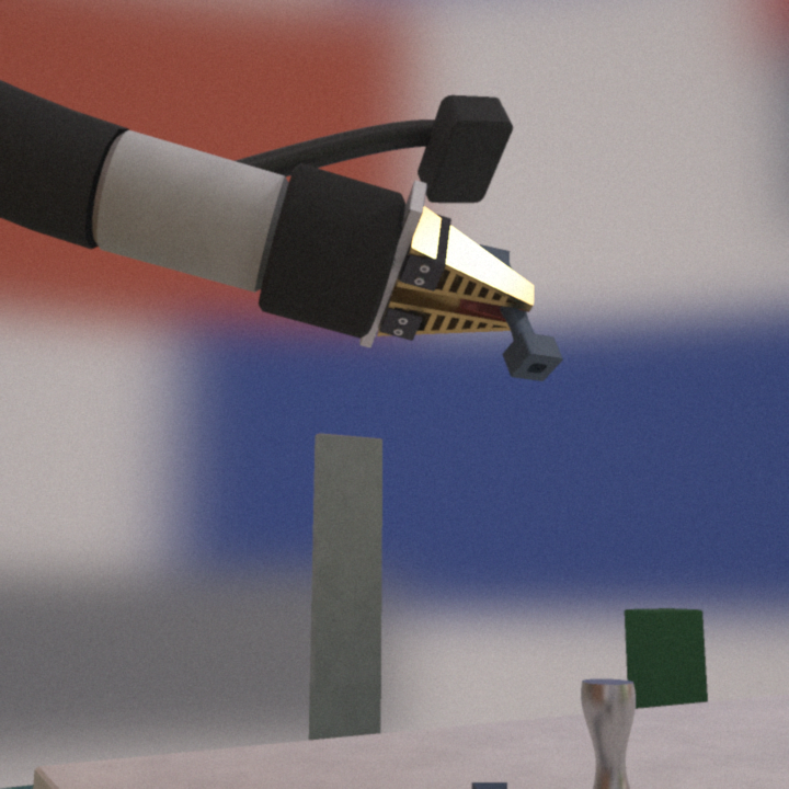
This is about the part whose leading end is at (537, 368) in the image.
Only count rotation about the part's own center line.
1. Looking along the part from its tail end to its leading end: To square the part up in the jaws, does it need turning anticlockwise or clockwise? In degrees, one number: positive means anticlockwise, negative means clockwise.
-12
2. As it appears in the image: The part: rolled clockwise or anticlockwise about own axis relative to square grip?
Clockwise
